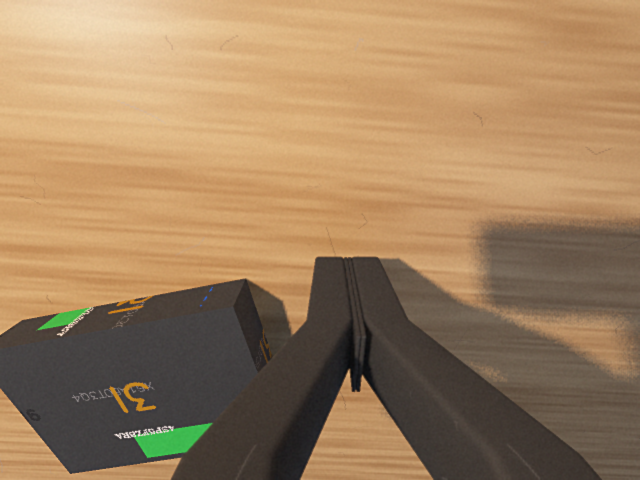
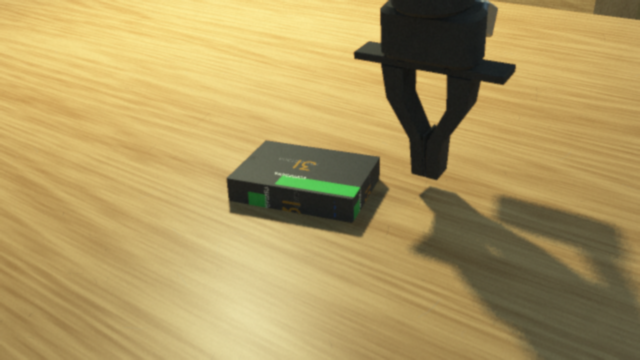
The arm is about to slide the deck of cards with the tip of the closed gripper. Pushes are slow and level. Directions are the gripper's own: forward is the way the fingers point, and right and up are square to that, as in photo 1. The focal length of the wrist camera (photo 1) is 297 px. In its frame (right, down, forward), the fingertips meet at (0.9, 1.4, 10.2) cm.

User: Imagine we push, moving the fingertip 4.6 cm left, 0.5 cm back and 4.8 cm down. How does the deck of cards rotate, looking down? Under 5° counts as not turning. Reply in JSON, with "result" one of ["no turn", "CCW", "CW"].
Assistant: {"result": "CW"}
